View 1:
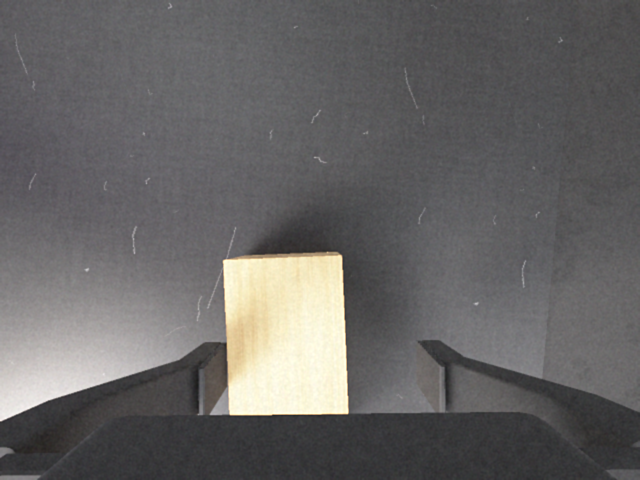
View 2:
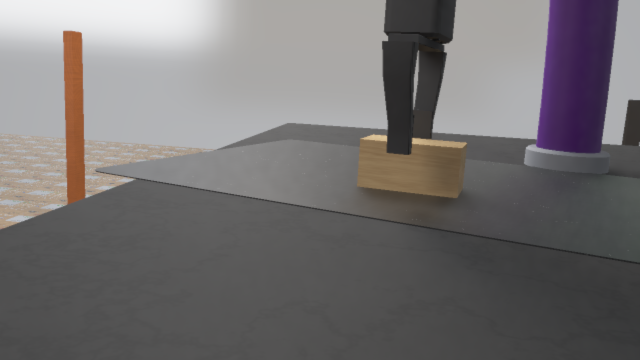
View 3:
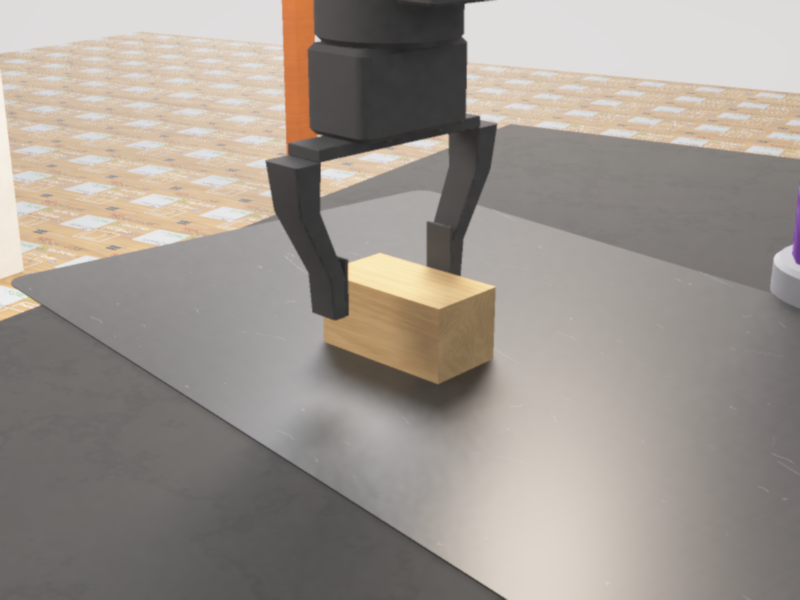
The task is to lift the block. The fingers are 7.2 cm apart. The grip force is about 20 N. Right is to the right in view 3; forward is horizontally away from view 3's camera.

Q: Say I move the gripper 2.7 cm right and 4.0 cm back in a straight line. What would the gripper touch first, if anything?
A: The block
